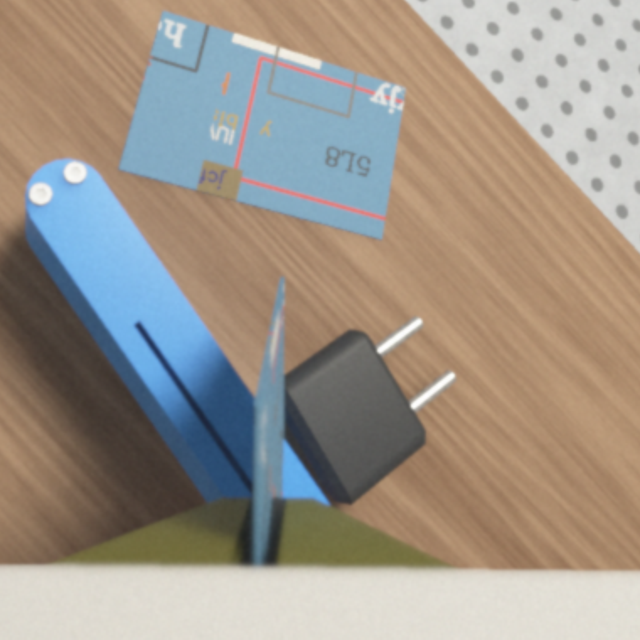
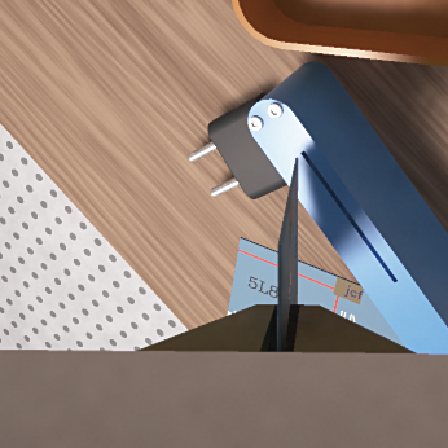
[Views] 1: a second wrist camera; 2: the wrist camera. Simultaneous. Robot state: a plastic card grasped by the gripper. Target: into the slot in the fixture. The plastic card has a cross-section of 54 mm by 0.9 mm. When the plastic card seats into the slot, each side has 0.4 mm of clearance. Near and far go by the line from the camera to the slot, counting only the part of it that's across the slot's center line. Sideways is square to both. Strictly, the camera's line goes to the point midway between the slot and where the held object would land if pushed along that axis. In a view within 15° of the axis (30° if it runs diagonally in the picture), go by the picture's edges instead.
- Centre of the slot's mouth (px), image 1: [204, 420]
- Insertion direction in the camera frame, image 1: [-0.31, 0.27, 0.91]
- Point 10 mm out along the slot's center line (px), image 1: [213, 423]
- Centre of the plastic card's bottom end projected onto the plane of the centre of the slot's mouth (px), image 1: [270, 395]
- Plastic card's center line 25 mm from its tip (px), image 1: [277, 437]
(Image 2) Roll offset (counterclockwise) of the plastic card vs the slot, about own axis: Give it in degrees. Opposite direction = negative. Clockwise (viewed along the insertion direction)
-35
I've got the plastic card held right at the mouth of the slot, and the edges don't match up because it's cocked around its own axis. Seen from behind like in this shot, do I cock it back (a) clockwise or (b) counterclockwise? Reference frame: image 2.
b
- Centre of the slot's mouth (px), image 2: [349, 217]
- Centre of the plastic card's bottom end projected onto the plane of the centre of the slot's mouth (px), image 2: [305, 222]
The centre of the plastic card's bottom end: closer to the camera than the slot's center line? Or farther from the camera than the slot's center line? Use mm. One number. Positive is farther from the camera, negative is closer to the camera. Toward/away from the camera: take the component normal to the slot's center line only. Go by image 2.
+11.5
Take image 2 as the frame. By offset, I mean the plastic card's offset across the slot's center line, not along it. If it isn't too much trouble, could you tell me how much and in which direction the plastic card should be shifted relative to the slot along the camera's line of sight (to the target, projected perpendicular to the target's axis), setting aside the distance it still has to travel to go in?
11.5 mm toward the camera
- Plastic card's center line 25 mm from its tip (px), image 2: [293, 266]
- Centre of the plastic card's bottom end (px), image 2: [296, 237]
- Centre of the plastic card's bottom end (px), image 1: [281, 396]
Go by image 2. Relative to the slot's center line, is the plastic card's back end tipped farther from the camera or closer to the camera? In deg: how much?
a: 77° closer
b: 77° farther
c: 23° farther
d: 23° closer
d
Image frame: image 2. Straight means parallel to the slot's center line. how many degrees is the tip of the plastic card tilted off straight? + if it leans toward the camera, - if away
-23°
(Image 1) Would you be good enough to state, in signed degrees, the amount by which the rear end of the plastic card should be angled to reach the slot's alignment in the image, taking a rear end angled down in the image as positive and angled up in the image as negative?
-17°
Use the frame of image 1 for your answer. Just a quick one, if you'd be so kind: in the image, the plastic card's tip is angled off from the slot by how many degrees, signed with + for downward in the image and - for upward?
-17°
